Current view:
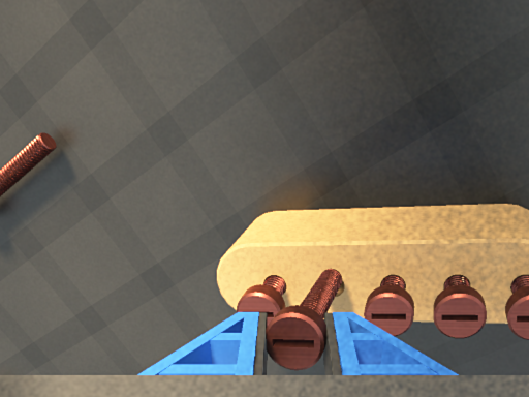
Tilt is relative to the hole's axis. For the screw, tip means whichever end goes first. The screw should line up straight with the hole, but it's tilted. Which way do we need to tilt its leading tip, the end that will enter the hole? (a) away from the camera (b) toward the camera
b
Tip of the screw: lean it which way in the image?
Left
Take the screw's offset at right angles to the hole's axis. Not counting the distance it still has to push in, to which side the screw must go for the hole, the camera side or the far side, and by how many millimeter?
To the far side, 2.9 mm.
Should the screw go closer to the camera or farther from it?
Farther
